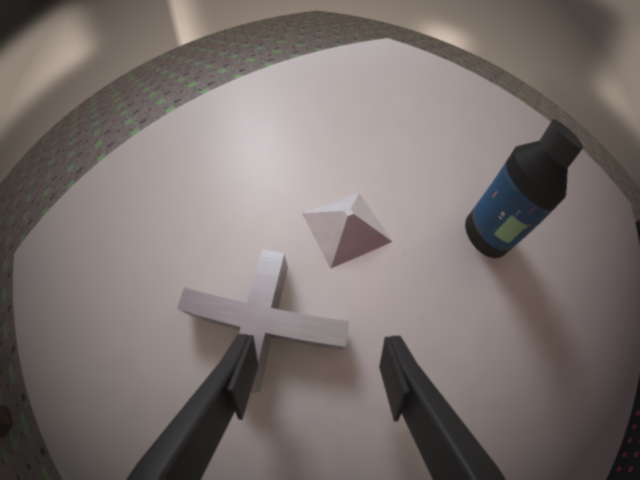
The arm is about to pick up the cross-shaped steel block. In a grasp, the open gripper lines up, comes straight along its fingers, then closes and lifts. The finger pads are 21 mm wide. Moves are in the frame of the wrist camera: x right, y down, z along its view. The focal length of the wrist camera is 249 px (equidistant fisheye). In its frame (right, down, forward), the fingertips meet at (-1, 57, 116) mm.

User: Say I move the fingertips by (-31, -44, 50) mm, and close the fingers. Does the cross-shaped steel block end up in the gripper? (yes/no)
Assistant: yes

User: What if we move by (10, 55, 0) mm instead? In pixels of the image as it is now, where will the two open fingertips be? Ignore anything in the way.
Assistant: (281, 429) and (388, 426)

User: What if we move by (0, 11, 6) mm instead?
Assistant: (260, 363) and (377, 364)

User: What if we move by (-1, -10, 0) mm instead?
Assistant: (253, 332) and (381, 334)
